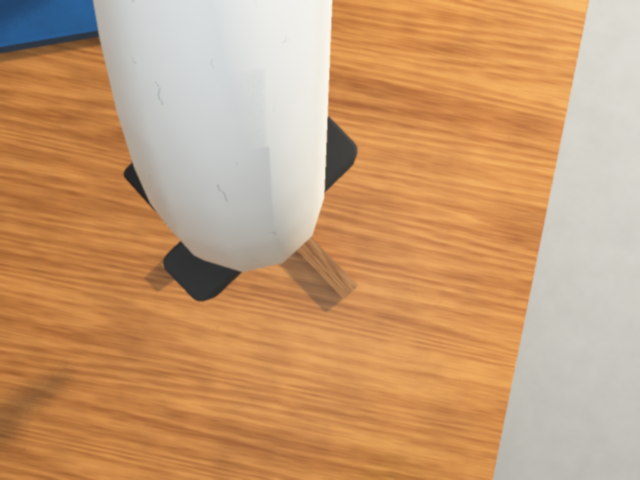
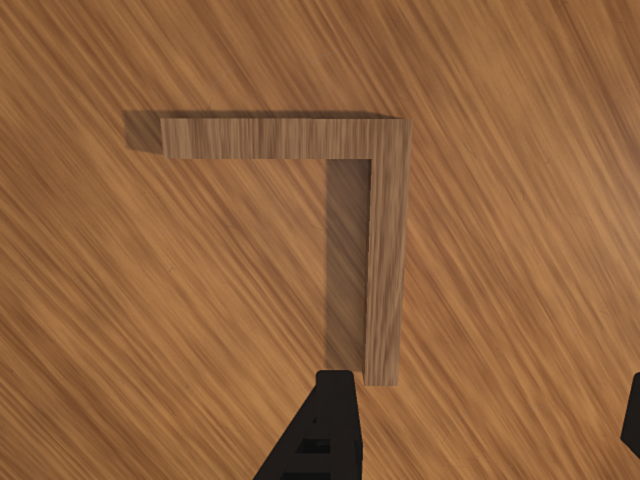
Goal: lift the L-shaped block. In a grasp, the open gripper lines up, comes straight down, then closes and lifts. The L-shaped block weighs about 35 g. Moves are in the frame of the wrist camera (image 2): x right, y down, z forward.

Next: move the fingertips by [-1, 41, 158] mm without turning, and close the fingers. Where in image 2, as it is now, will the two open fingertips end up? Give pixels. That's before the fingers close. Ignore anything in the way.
[330, 370] and [422, 371]

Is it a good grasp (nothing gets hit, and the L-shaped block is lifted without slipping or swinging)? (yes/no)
yes

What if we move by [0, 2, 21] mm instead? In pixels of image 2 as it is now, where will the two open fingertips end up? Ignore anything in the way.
[345, 380] and [561, 381]
